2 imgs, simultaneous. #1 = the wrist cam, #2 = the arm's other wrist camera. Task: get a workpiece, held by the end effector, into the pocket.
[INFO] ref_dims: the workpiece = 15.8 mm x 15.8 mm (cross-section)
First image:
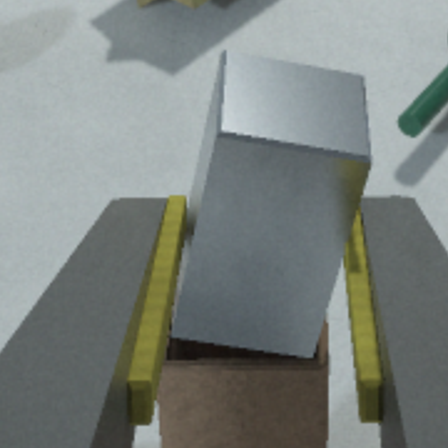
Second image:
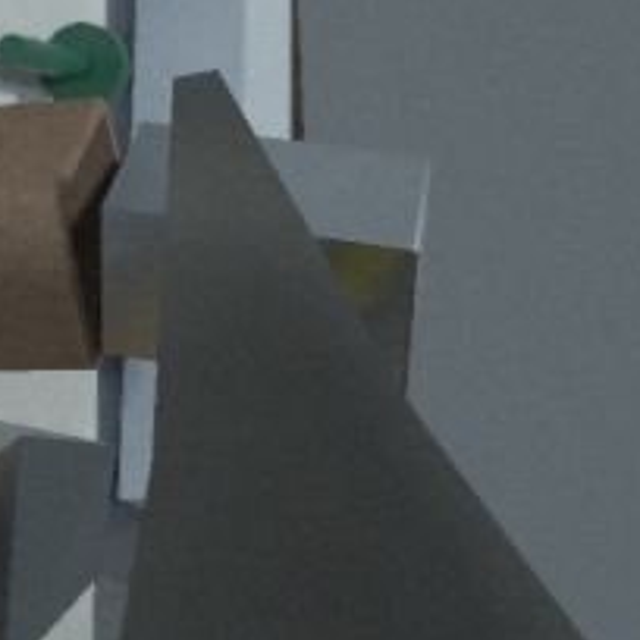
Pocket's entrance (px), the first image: (243, 307)
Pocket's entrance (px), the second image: (102, 229)
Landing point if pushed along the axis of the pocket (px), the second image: (99, 234)
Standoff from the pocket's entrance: 1.7 mm
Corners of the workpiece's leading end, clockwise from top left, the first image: (182, 249), (305, 268), (307, 357), (174, 337)
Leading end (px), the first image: (242, 301)

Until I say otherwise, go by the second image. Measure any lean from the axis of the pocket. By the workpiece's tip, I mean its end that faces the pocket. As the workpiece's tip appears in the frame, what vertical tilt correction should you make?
Tip tilted down

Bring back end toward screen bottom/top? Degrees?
Toward screen top, 11°
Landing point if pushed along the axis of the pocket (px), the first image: (243, 313)
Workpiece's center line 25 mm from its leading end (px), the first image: (288, 125)
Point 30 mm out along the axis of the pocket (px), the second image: (420, 214)
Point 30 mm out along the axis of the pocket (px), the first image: (237, 89)
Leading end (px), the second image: (117, 233)
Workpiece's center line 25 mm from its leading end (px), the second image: (385, 272)

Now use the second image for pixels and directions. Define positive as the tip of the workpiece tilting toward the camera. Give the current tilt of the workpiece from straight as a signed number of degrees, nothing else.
6

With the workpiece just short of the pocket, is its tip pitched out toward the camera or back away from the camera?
Out toward the camera
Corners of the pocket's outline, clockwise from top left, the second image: (105, 110), (138, 256), (98, 355), (60, 198)
